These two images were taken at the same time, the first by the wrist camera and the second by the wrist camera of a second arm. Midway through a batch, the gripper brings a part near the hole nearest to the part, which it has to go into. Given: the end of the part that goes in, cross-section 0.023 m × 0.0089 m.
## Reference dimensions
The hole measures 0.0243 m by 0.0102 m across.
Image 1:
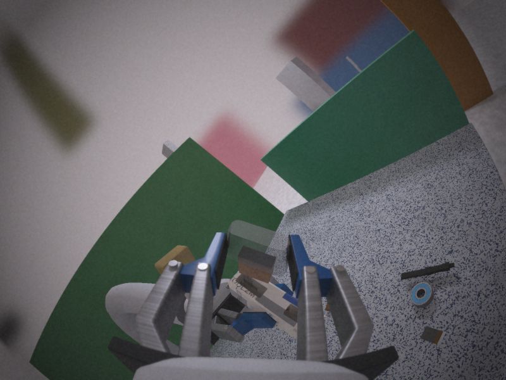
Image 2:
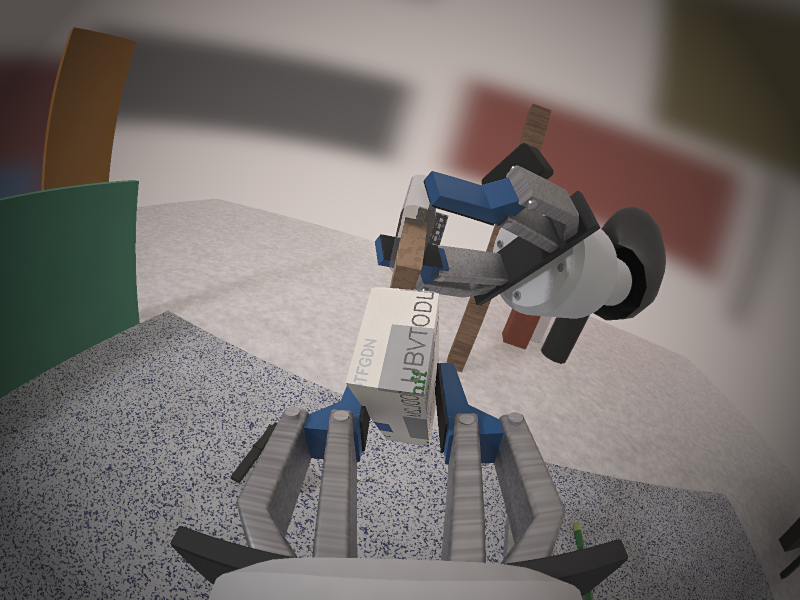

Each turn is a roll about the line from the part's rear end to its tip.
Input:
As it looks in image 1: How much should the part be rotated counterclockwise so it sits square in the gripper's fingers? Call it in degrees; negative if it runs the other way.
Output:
20

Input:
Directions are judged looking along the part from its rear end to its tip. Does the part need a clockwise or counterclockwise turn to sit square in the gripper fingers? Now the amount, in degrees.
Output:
20° counterclockwise

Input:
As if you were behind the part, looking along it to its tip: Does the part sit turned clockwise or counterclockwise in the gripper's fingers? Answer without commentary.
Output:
clockwise
